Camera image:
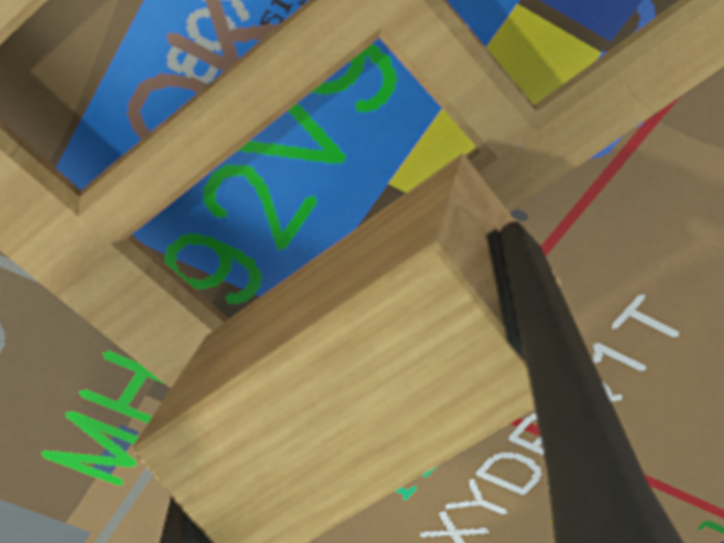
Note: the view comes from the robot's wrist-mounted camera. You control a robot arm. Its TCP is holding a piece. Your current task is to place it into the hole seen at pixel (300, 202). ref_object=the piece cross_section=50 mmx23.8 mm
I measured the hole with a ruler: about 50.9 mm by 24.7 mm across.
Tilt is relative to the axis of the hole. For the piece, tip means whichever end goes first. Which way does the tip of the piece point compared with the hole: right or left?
Right
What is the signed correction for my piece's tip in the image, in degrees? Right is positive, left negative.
-11.8°
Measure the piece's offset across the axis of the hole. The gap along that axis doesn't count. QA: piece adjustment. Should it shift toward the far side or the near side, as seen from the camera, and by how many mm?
Near side, 12.6 mm
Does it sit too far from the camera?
Yes.
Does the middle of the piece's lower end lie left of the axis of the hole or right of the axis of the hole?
right
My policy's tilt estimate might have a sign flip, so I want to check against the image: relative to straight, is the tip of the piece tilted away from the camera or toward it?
The tip is tilted away from the camera.
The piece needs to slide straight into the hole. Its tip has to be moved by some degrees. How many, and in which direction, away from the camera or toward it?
14.7 degrees, toward the camera.
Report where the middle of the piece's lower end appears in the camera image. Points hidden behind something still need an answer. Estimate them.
[376, 307]
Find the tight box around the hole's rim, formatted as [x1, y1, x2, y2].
[125, 42, 482, 336]
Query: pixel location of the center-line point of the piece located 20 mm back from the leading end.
[355, 364]
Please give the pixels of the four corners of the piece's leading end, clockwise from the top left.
[212, 334], [462, 157], [554, 278], [301, 439]
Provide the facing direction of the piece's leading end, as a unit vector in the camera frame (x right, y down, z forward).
[0.21, -0.41, 0.89]
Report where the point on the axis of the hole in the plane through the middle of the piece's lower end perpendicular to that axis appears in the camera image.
[302, 245]
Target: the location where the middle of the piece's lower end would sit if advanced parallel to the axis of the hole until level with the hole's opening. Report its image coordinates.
[370, 263]
